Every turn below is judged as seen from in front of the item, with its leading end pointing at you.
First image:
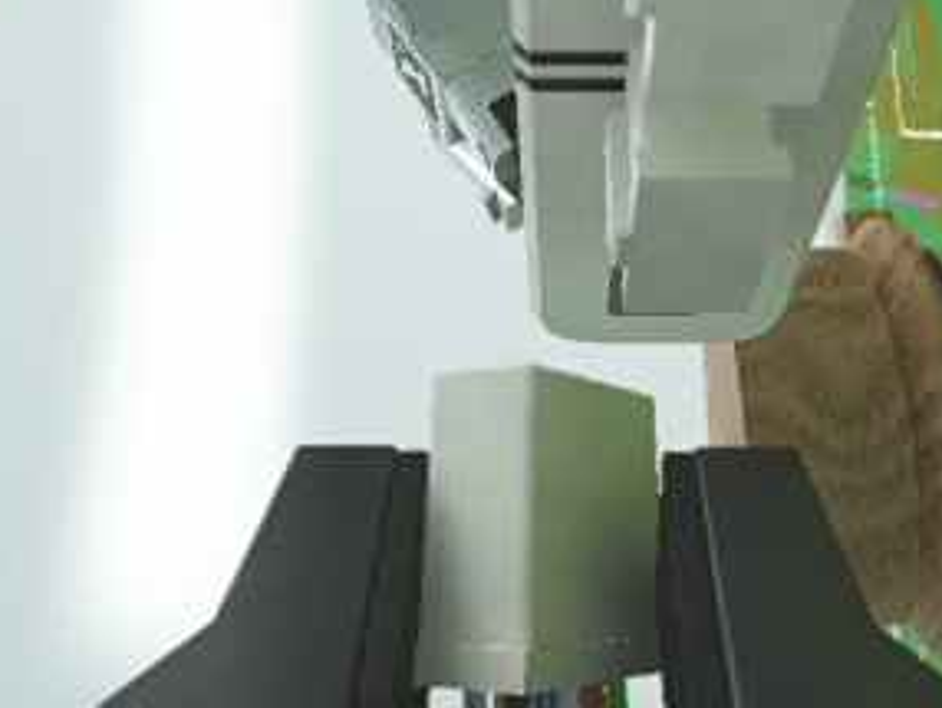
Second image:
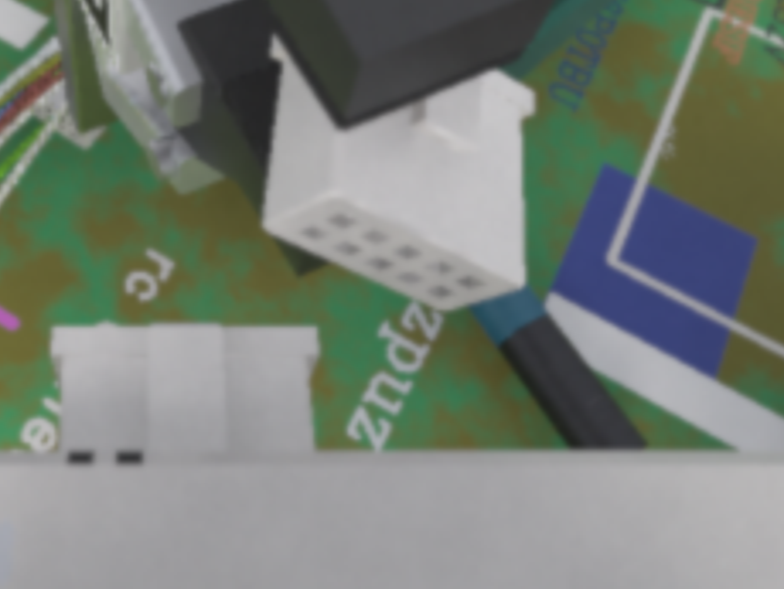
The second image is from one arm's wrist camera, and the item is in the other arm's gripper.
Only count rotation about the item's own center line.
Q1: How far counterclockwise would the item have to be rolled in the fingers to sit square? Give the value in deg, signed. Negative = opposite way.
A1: 31

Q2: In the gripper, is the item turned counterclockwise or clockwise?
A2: Clockwise

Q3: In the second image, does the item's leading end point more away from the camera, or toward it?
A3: Toward
